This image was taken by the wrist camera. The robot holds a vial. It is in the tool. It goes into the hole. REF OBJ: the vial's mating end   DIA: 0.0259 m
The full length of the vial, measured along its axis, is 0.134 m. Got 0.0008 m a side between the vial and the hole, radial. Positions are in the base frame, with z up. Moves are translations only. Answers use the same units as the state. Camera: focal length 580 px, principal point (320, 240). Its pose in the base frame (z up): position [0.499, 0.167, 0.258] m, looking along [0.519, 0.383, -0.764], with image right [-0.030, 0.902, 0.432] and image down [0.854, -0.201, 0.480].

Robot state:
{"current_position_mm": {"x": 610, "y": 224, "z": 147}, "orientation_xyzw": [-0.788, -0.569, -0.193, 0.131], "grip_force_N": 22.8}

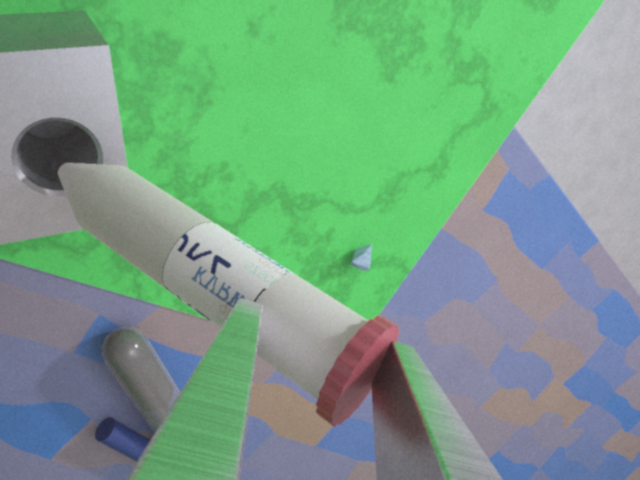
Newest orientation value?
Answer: [-0.788, -0.569, -0.193, 0.131]
